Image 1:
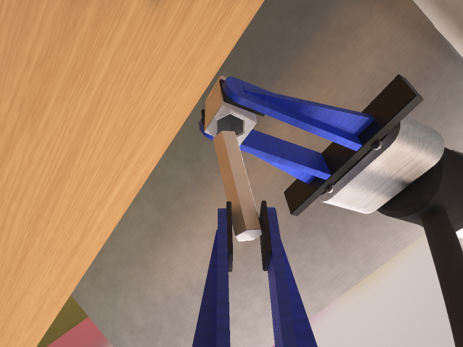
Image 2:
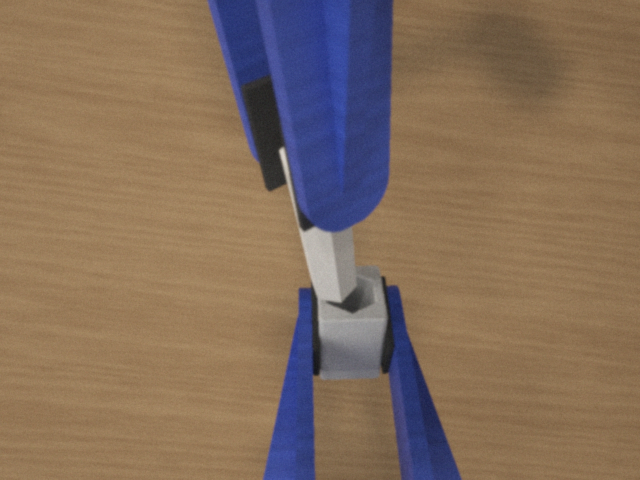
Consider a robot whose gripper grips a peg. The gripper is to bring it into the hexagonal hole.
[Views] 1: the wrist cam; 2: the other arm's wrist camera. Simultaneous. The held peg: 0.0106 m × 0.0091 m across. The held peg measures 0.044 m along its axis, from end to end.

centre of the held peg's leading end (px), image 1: (225, 137)
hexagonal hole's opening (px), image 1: (230, 127)
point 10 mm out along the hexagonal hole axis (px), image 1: (230, 142)
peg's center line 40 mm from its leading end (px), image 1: (247, 225)
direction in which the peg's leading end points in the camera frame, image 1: [-0.20, -0.82, 0.54]
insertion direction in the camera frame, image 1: [-0.03, -0.70, 0.72]
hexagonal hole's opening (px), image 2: (350, 291)
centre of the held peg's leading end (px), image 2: (333, 283)
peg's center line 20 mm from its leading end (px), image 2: (326, 236)
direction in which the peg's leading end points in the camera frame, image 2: [0.10, 0.53, 0.84]
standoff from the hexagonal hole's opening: 2.6 mm
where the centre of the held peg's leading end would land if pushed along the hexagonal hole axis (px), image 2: (333, 290)
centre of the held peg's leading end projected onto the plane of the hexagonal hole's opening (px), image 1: (225, 133)
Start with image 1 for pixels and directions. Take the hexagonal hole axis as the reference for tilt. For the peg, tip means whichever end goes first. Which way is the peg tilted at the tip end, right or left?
Left
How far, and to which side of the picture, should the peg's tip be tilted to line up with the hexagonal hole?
9.9° to the right
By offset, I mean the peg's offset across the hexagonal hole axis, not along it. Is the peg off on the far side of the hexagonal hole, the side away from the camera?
Yes
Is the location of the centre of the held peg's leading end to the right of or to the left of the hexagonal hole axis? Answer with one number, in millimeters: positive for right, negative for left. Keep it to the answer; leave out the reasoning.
-2.2
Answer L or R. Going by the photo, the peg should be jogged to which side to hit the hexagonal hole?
R
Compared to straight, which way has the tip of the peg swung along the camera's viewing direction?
Toward the camera
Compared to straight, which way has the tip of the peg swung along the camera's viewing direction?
Toward the camera
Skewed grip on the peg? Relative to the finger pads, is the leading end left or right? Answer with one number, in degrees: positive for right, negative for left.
-9.9
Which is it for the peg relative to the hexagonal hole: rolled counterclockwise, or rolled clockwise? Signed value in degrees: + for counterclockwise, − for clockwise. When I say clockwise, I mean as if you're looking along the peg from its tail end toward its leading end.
15.0
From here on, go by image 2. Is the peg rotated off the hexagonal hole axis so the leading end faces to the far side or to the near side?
far side
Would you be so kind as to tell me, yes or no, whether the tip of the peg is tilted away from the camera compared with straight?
Yes
